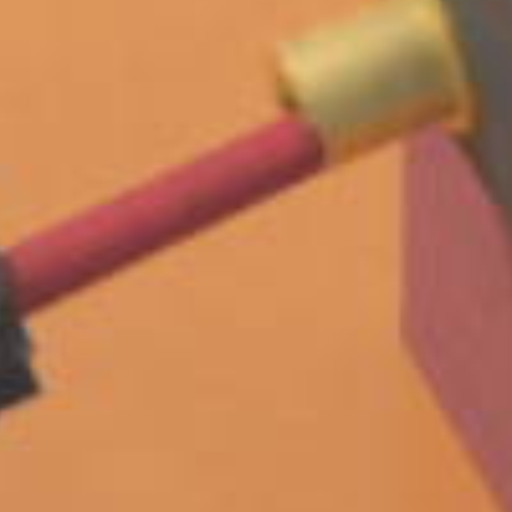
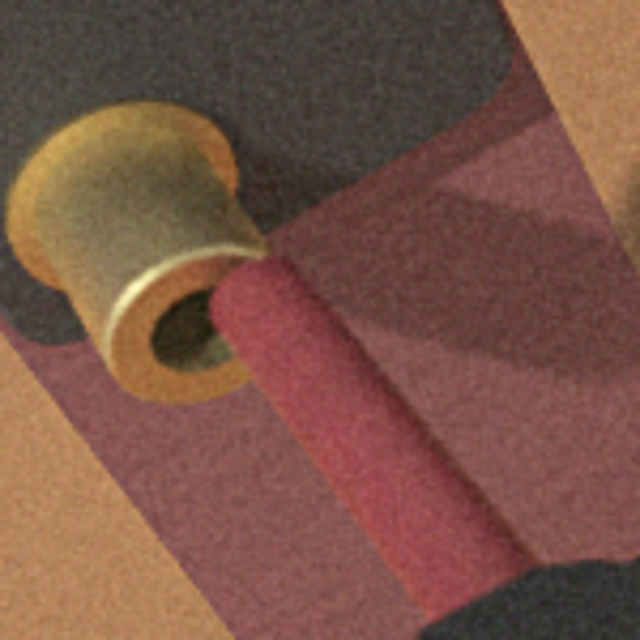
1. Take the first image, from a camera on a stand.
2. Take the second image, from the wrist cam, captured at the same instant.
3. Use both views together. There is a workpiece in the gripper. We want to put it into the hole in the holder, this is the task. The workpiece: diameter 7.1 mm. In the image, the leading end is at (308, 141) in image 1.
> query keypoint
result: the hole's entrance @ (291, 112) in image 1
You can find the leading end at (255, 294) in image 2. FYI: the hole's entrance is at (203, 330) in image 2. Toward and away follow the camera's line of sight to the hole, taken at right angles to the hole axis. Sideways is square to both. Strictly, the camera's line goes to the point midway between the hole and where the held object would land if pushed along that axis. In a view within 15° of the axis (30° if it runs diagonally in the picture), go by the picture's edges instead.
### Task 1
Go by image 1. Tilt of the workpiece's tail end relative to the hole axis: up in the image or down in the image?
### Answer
Down
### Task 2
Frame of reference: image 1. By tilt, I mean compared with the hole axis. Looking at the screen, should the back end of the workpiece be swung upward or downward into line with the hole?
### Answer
upward
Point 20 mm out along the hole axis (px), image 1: (113, 189)
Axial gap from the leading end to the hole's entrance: 0.000 m
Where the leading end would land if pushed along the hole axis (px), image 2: (253, 291)
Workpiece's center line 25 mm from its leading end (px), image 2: (449, 545)
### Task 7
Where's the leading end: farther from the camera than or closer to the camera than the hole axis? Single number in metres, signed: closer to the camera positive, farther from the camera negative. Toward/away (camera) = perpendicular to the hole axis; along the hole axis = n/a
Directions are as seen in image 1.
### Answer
0.003
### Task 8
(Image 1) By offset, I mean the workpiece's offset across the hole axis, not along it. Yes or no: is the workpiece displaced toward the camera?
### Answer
Yes
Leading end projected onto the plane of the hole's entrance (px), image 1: (310, 140)
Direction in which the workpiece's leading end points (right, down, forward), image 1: [0.87, -0.38, 0.31]
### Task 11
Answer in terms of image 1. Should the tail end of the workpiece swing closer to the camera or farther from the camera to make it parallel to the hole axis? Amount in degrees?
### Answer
Farther, 1°
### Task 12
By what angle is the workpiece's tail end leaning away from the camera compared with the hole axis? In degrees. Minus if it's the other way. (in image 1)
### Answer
-1
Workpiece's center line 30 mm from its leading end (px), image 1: (39, 272)
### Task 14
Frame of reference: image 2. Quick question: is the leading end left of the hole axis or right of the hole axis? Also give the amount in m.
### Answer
Right, 0.004 m
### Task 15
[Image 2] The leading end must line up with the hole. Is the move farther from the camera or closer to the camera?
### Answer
Farther
